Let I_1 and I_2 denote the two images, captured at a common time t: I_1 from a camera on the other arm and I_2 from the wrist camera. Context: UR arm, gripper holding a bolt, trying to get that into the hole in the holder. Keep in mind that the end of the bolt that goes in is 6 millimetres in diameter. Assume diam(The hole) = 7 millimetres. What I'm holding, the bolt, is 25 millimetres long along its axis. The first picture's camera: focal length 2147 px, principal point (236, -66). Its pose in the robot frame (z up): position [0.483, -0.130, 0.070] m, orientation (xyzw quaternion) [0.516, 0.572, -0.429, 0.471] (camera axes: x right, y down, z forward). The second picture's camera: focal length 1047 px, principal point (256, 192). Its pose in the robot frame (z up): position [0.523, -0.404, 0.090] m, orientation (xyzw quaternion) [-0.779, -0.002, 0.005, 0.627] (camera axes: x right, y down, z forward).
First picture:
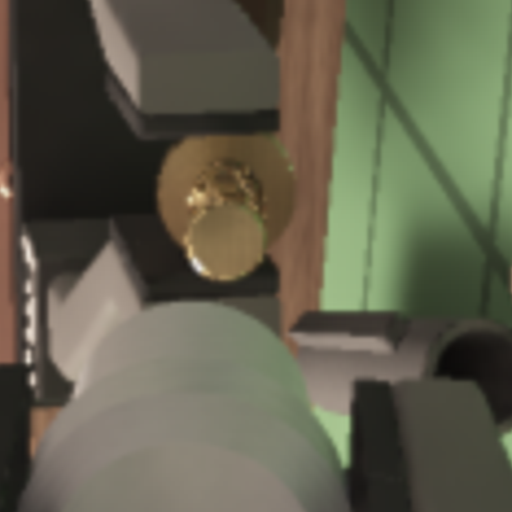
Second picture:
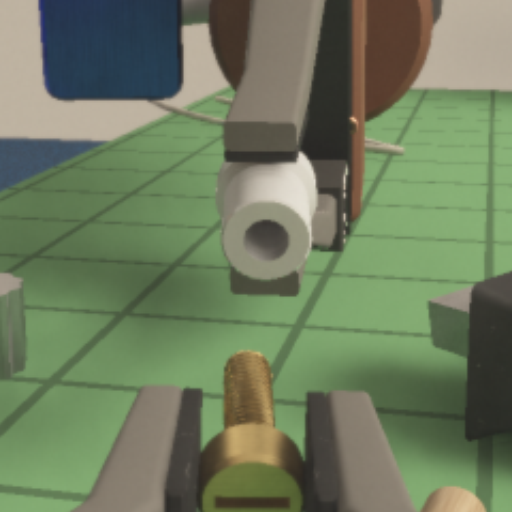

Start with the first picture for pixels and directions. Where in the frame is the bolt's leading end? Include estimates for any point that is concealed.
(225, 241)
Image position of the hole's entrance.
(191, 415)
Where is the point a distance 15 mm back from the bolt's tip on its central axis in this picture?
(226, 203)
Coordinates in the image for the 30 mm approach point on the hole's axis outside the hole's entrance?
(197, 283)
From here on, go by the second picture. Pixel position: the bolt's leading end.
(247, 369)
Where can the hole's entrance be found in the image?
(266, 240)
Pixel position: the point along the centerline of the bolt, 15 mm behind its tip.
(250, 443)
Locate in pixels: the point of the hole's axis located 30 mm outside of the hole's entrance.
(266, 343)
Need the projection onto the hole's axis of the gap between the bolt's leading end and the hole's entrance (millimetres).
33.0
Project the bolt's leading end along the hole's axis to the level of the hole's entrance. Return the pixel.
(250, 252)
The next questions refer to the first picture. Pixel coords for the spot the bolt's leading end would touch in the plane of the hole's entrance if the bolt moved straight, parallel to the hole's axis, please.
(226, 376)
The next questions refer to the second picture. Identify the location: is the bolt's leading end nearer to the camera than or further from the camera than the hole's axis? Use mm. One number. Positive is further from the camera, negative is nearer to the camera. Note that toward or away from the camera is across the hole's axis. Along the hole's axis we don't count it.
2.0
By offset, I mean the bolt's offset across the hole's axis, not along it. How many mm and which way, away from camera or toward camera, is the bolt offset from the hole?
2.0 mm away from the camera.
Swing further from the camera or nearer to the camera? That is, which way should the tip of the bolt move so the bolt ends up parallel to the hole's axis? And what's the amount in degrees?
0°
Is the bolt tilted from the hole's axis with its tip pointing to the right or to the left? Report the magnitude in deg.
2° left
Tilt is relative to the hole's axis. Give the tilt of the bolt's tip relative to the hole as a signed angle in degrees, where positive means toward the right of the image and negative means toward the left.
-2°
